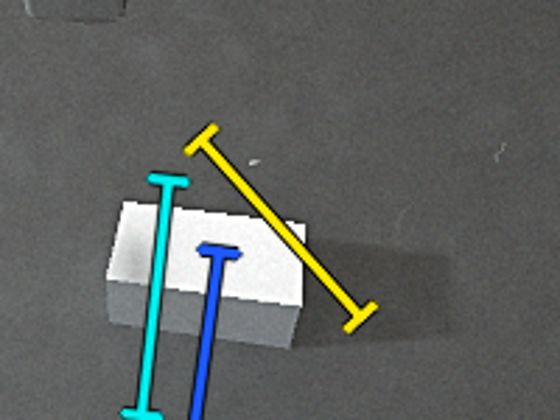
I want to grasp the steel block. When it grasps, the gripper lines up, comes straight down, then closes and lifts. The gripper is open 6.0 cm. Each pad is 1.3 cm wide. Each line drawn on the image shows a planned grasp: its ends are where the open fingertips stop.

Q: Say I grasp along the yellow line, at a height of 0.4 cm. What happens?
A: It slips out as the fingers close.
